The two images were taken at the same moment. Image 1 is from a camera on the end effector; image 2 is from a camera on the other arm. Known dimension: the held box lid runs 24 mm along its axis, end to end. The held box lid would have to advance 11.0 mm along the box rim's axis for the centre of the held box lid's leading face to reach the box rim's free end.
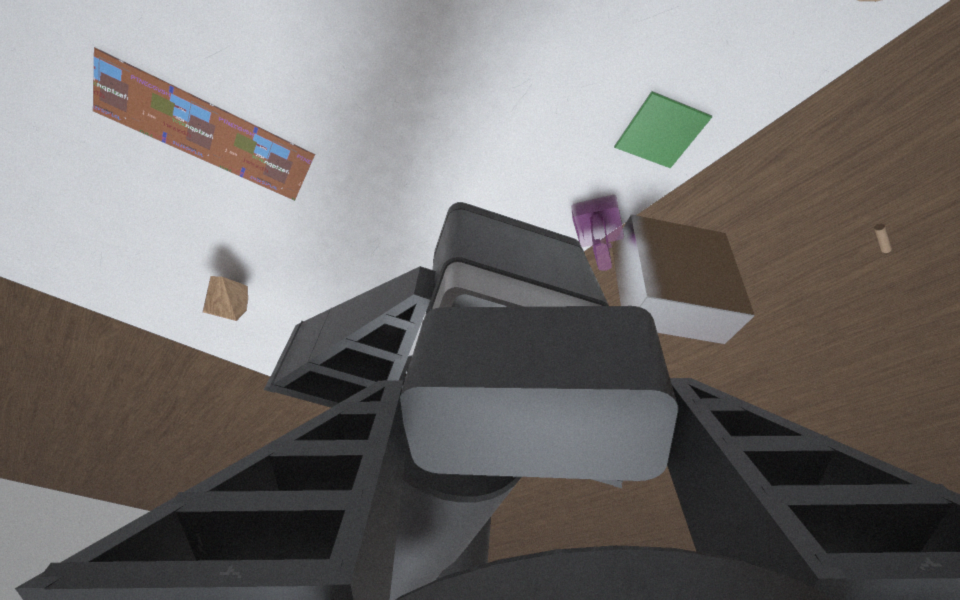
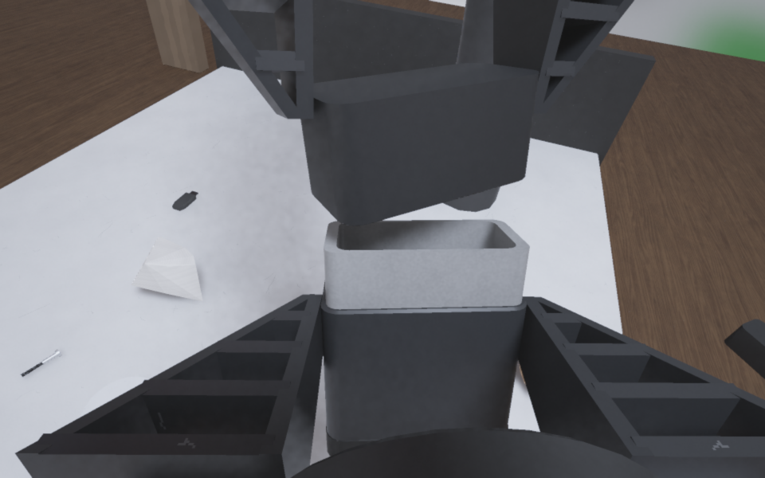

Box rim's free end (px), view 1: (522, 346)
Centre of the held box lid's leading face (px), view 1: (535, 350)
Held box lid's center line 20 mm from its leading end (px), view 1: (534, 418)
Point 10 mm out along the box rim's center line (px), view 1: (526, 370)
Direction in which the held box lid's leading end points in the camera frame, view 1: [0.11, -0.59, 0.80]
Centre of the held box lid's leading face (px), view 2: (419, 183)
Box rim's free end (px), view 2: (422, 234)
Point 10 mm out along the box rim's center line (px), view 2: (424, 194)
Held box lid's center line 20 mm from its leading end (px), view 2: (419, 99)
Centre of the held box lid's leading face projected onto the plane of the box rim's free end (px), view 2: (417, 225)
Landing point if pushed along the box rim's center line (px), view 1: (530, 325)
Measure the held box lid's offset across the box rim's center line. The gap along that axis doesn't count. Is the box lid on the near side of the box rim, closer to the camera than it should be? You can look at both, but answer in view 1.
Yes
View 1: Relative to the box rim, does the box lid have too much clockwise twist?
No.
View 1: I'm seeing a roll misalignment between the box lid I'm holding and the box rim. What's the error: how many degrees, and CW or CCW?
24° CCW
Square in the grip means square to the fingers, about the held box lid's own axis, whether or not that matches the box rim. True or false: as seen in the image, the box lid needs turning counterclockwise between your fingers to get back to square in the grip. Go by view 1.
False
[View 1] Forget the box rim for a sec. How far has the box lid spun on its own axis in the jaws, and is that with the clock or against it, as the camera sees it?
5 degrees against the clock
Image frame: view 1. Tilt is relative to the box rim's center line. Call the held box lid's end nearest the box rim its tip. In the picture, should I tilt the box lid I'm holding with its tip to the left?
Yes
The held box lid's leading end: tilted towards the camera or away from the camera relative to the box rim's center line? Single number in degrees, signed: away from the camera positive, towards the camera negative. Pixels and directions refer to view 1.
-6
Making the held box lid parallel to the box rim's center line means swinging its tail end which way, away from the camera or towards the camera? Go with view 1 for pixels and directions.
Towards
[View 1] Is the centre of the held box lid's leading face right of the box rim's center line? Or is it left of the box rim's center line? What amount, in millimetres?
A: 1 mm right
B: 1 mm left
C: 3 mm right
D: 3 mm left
C
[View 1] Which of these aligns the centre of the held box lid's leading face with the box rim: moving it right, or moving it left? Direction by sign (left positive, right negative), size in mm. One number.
3
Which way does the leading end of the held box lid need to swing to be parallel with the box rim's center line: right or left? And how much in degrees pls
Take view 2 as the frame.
Left, 3°
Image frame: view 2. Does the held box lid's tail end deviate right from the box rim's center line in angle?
No
